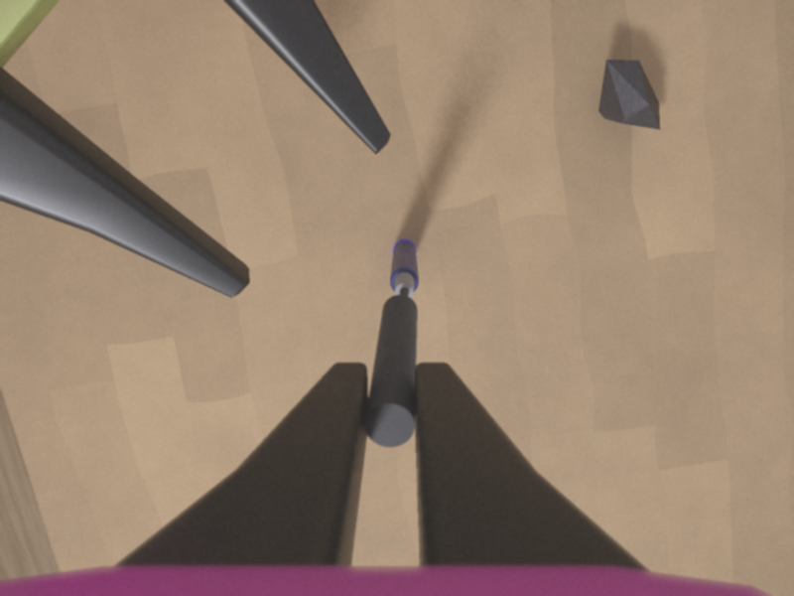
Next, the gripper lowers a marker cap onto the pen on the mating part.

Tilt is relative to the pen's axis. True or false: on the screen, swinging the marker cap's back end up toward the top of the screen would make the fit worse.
False
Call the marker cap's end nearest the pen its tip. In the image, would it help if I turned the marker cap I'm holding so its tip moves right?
No
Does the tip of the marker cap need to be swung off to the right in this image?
No.
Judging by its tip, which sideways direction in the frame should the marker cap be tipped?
Left
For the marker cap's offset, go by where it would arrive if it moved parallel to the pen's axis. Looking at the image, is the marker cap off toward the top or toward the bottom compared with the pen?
It's off toward the top of the image.
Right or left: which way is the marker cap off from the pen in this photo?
It's off to the left.
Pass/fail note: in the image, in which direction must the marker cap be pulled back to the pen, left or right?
Right
